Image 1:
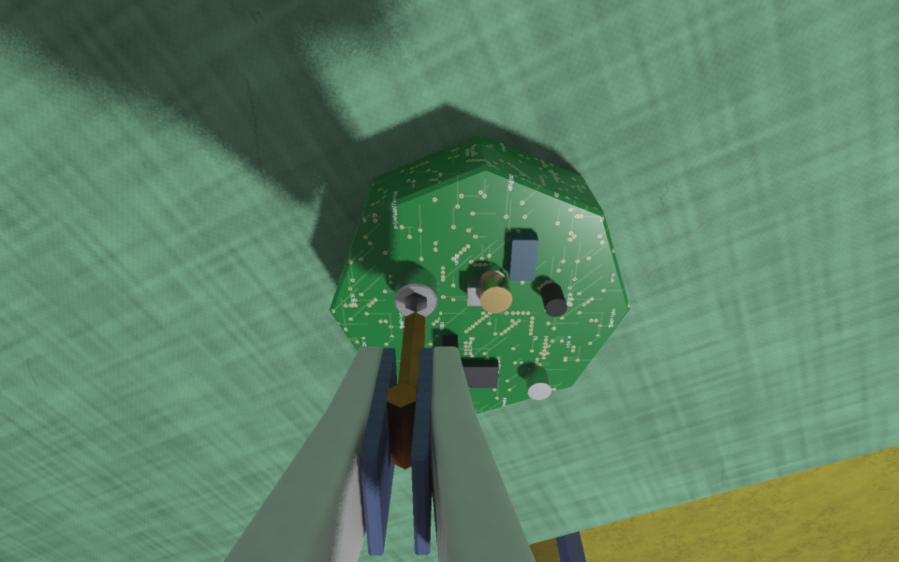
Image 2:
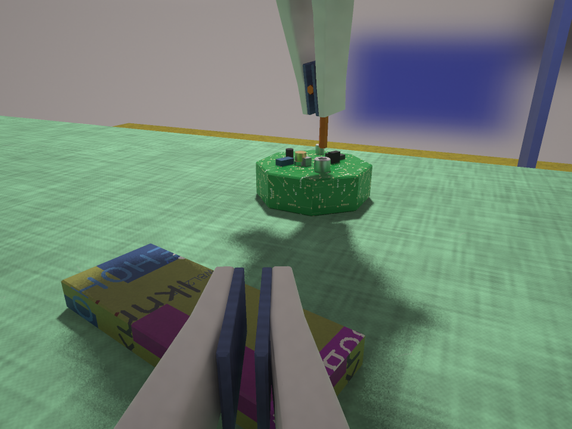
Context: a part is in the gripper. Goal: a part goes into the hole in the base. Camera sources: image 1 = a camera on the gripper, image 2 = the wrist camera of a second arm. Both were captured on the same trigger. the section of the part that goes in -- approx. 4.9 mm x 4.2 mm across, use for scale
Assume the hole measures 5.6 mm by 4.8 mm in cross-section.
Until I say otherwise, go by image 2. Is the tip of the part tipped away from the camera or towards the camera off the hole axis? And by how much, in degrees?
0°
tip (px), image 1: (415, 320)
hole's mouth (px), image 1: (415, 302)
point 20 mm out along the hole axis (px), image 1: (410, 364)
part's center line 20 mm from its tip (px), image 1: (409, 389)
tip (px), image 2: (322, 147)
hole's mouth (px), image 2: (322, 158)
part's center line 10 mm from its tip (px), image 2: (323, 130)
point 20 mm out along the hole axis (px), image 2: (323, 123)
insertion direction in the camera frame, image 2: [-0.01, 0.93, 0.38]
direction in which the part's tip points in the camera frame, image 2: [-0.01, 0.93, 0.37]
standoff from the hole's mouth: 0.62 cm
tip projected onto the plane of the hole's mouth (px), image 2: (322, 158)
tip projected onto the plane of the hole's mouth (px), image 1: (416, 303)
